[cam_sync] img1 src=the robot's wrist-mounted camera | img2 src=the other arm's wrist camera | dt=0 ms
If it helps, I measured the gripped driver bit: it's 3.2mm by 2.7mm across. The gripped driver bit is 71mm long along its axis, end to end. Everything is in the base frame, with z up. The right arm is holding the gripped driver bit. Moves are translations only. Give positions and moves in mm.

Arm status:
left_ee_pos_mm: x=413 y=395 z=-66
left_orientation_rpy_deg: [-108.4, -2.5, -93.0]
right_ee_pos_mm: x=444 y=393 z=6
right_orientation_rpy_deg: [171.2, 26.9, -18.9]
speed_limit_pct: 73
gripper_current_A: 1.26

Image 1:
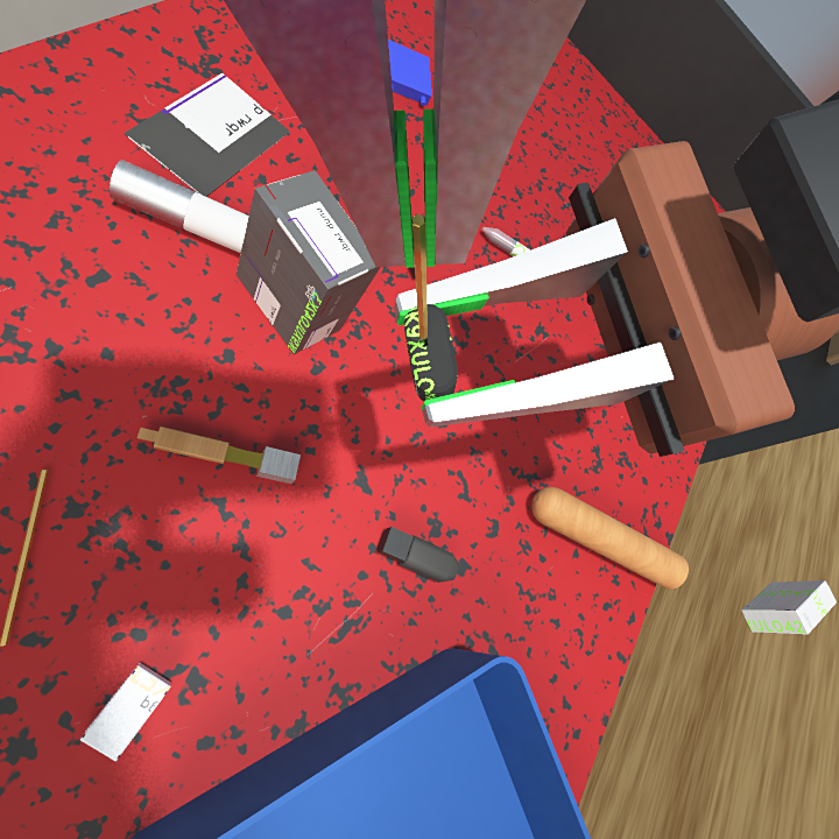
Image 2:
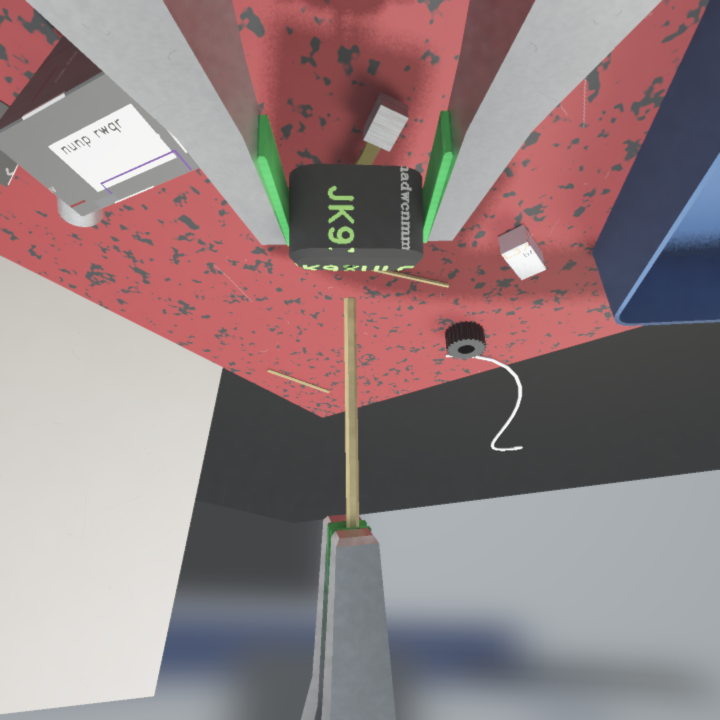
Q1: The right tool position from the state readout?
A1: x=444 y=393 z=6
